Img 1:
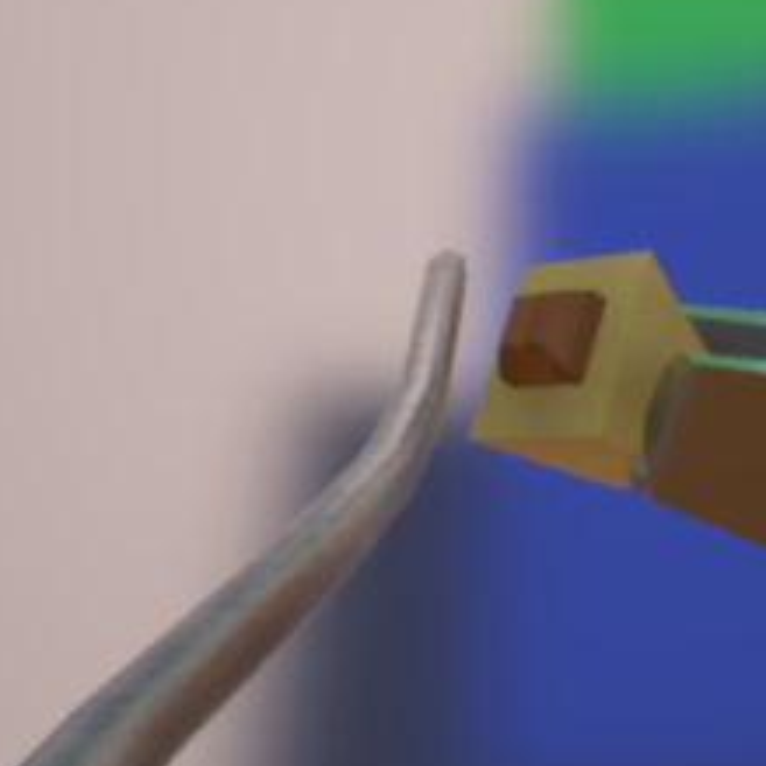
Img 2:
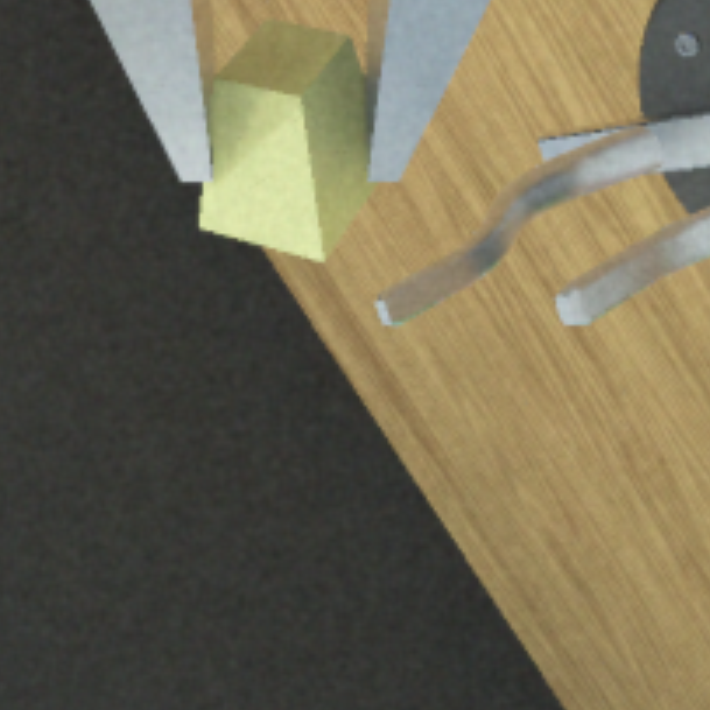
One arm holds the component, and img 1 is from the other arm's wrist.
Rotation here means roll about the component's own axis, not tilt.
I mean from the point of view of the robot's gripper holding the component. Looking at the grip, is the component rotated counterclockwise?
No
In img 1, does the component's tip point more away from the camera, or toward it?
Toward
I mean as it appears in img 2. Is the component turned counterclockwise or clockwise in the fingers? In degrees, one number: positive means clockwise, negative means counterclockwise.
+27
